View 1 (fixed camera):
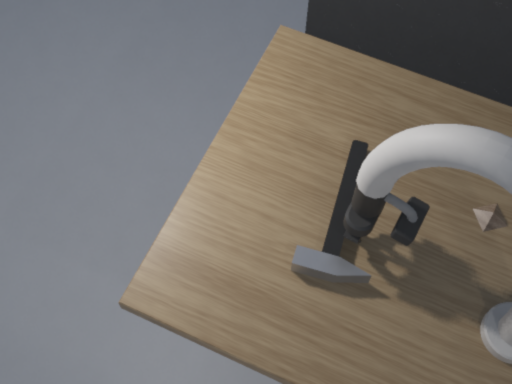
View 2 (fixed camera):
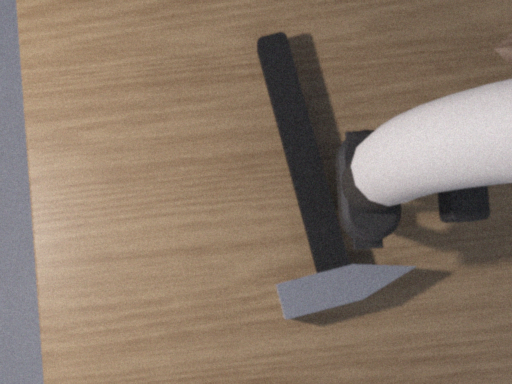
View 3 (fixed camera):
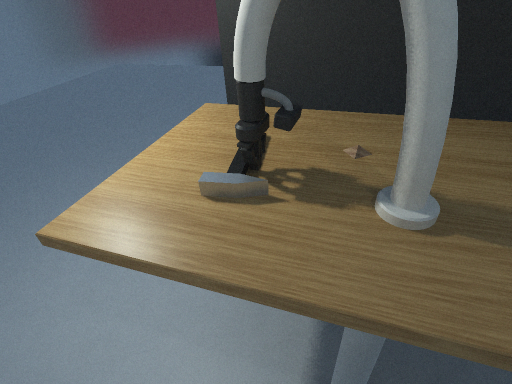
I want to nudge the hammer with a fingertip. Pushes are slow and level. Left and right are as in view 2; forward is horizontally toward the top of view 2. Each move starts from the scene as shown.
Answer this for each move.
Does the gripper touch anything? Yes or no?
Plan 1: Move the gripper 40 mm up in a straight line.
No
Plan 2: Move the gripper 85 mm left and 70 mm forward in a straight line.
Yes
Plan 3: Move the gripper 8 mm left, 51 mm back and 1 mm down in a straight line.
Yes
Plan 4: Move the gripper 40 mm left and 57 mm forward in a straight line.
Yes
